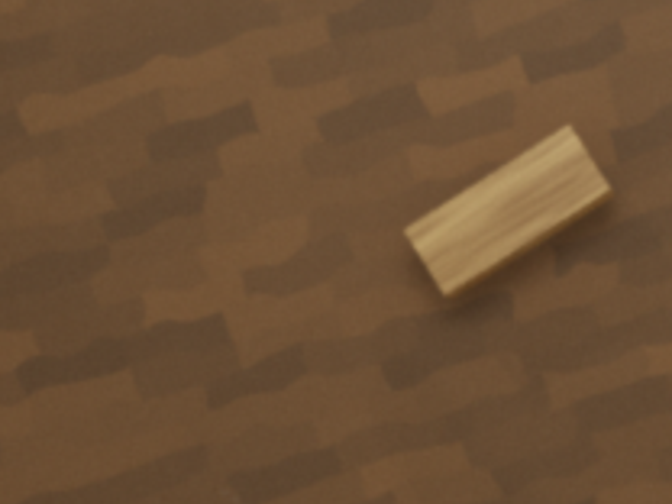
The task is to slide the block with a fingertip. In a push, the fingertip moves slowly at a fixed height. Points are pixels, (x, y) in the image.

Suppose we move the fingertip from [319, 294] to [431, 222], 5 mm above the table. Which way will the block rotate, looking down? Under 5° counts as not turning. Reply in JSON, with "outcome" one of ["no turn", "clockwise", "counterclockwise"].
{"outcome": "clockwise"}
